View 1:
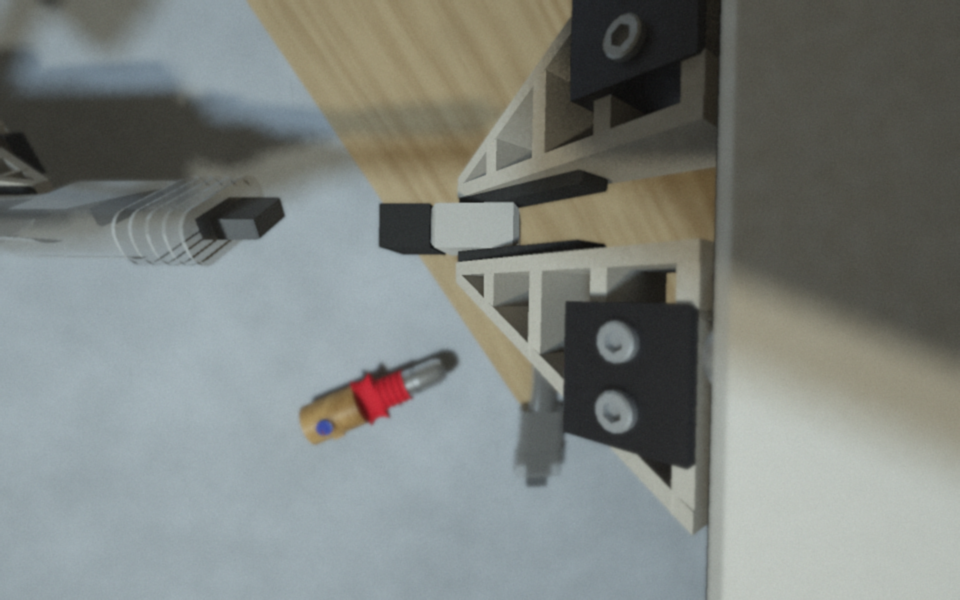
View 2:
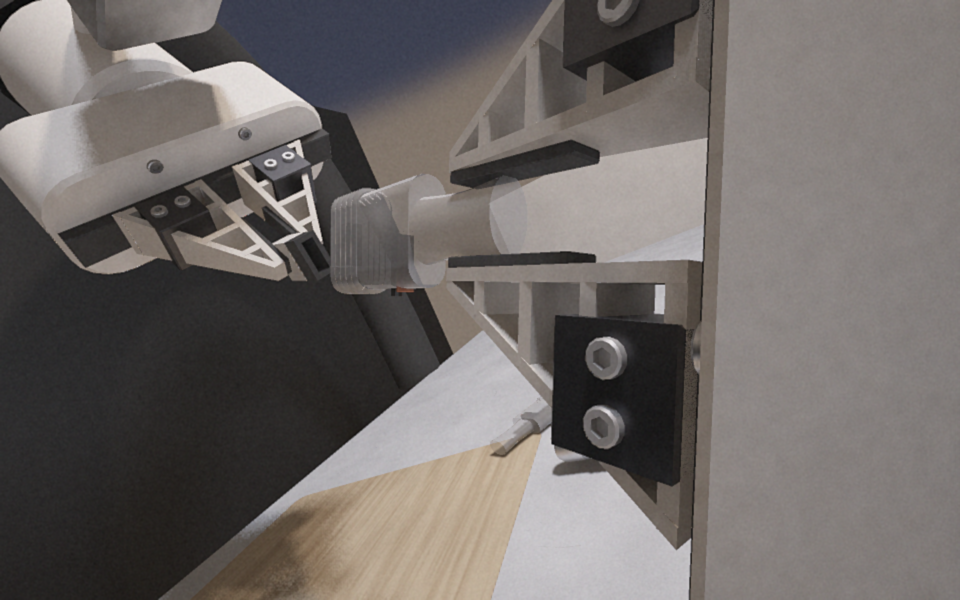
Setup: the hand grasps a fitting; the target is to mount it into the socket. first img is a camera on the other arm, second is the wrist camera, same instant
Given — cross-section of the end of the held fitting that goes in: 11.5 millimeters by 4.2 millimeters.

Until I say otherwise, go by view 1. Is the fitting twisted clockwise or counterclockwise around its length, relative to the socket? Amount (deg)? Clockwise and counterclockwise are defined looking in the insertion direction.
Clockwise, 33°

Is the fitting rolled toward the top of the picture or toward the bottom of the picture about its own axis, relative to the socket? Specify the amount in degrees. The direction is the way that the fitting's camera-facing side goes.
Down, 33°

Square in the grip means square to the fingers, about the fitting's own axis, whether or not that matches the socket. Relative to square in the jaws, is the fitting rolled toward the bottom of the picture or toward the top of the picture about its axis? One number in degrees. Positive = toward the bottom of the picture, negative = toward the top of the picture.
0

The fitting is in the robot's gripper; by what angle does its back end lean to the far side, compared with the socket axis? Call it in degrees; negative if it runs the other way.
-1

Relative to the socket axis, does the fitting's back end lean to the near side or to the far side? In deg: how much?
Near side, 1°

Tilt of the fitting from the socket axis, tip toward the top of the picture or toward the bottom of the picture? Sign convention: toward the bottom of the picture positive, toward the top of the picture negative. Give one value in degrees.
0

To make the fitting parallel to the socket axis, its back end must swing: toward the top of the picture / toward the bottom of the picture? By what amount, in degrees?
0°

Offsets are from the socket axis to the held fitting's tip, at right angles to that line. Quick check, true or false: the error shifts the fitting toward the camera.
True
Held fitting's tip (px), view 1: (270, 217)
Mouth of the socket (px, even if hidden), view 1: (391, 231)
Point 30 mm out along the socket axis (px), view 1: (250, 230)
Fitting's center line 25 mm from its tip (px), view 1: (153, 217)
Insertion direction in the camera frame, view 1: [0.99, 0.02, -0.12]
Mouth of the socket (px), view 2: (315, 255)
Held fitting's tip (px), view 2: (337, 247)
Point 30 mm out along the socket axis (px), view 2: (357, 251)
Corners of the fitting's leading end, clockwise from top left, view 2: (330, 228), (343, 229), (343, 266), (330, 265)
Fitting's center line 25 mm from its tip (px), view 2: (379, 240)
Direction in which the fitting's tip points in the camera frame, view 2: [-0.66, -0.01, 0.75]
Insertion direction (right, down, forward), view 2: [-0.67, -0.03, 0.74]
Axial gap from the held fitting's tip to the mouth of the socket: 23.9 mm
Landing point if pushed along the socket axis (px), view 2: (306, 251)
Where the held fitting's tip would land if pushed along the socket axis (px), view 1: (387, 217)

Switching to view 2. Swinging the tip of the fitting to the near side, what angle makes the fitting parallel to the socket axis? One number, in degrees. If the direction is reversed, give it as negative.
0

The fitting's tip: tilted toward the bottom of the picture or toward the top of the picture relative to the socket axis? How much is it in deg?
Down, 1°
